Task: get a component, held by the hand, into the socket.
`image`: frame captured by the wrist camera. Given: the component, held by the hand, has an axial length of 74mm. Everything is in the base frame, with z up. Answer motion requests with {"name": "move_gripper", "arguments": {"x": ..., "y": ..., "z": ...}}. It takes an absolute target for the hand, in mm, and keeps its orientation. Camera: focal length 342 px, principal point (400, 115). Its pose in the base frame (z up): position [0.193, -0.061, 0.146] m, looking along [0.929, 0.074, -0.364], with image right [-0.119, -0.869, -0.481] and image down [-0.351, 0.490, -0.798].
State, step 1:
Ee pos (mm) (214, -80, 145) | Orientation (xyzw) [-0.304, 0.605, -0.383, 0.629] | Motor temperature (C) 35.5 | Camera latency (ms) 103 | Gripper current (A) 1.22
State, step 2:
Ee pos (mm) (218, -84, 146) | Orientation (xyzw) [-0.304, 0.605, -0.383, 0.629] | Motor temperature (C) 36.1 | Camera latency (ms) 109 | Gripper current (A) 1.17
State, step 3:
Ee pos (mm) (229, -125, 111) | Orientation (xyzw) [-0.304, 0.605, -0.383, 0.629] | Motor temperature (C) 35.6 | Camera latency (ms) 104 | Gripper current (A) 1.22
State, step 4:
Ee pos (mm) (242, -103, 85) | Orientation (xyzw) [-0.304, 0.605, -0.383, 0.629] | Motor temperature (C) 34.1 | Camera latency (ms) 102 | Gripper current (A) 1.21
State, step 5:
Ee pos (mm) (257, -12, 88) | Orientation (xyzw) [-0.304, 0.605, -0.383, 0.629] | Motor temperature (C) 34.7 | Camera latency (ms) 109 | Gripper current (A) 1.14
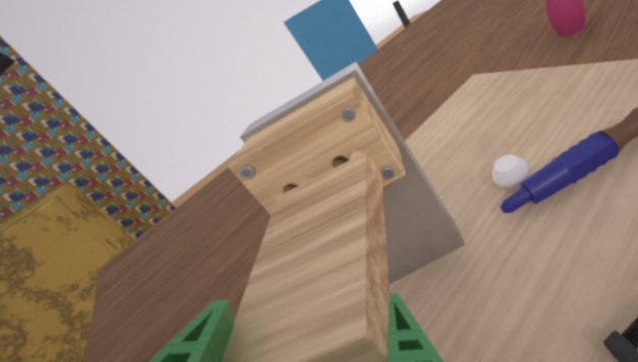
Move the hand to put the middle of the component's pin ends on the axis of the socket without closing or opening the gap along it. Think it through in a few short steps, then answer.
Now at (257, -12, 88)
Move by (0, 8, -1)
x: 257 + 0 = 257
y: -12 + 8 = -4
z: 88 - 1 = 87
So: {"name": "move_gripper", "arguments": {"x": 257, "y": -4, "z": 87}}
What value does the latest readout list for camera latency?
109 ms
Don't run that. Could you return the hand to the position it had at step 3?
{"name": "move_gripper", "arguments": {"x": 229, "y": -125, "z": 111}}
